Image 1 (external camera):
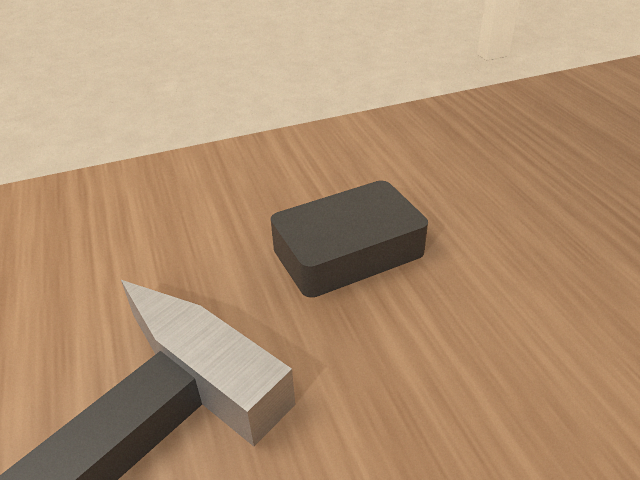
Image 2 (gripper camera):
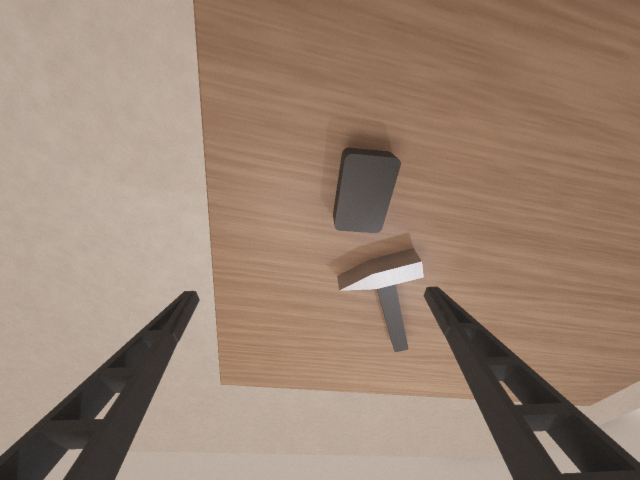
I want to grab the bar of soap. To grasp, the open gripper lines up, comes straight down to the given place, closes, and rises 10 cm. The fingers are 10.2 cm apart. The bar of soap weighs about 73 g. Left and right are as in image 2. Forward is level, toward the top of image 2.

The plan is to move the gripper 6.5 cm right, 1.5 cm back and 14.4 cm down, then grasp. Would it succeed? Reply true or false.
true
